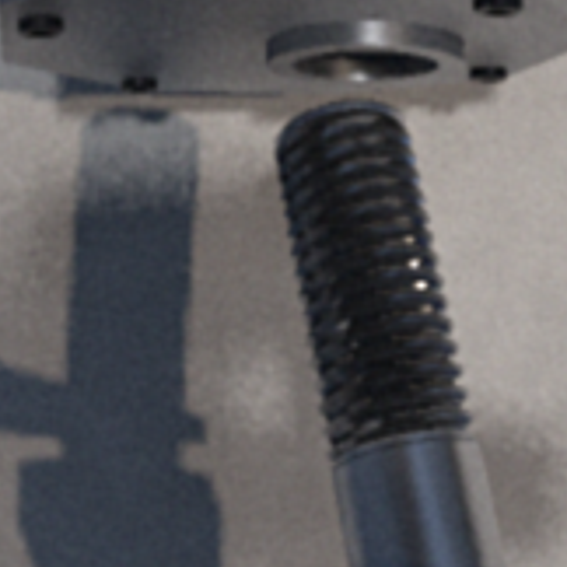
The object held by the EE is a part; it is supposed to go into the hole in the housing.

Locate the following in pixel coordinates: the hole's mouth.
(365, 66)
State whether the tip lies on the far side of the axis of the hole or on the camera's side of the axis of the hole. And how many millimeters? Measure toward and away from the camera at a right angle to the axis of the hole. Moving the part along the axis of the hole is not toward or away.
Hard to tell from this view: somewhere between 8 mm to the camera's side and 3 mm to the far side. A closer look or another angle would help.
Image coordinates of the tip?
(339, 133)
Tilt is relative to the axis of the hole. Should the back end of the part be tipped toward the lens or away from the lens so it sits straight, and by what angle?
Away from the lens, 22°
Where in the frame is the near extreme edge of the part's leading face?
(334, 101)
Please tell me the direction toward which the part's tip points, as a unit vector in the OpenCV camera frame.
[-0.20, -0.95, 0.23]
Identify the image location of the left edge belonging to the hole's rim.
(291, 66)
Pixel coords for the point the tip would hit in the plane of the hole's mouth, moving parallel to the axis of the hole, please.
(340, 65)
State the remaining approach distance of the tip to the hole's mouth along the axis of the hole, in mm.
10 mm
